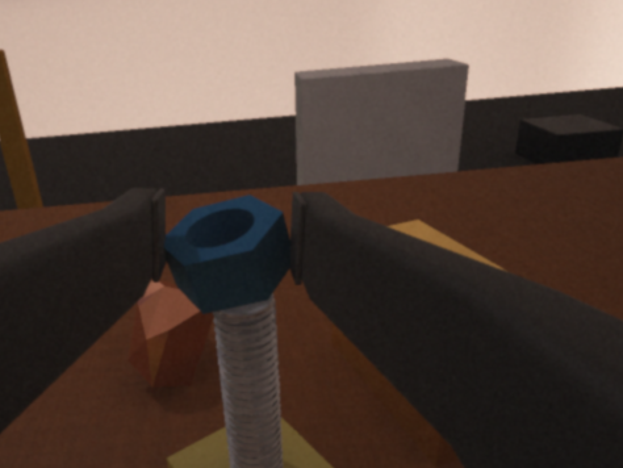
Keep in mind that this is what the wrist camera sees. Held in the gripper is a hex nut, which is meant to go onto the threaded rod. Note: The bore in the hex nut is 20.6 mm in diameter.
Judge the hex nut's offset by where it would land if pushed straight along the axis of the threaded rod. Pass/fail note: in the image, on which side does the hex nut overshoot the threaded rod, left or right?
Left
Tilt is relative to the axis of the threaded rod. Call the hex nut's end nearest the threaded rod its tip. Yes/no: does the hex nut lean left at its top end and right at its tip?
yes
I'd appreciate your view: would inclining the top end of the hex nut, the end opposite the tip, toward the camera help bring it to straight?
No
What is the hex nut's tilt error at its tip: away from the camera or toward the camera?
The tip is off by 5° away from the camera.
